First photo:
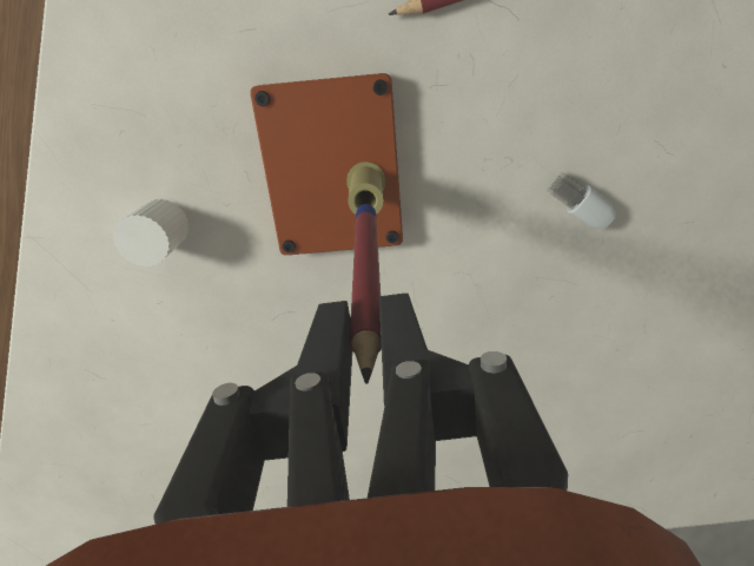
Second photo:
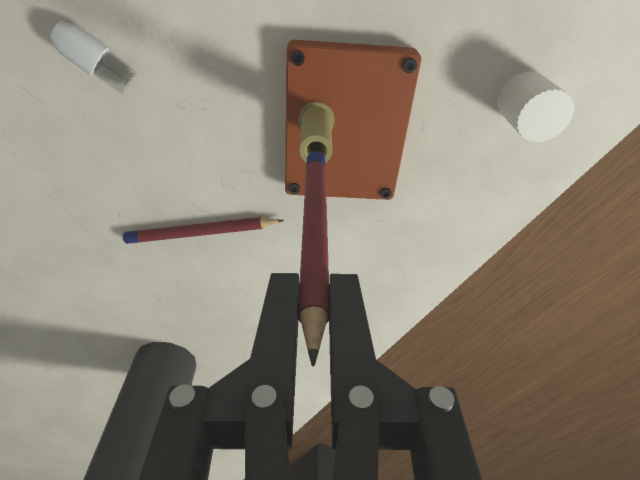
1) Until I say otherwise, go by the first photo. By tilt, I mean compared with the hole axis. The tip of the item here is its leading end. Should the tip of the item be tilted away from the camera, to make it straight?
Yes
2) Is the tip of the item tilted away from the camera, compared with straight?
No
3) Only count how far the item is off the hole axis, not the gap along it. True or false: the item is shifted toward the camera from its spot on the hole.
False
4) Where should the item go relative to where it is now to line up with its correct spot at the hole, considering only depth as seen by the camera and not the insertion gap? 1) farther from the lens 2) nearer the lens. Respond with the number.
2
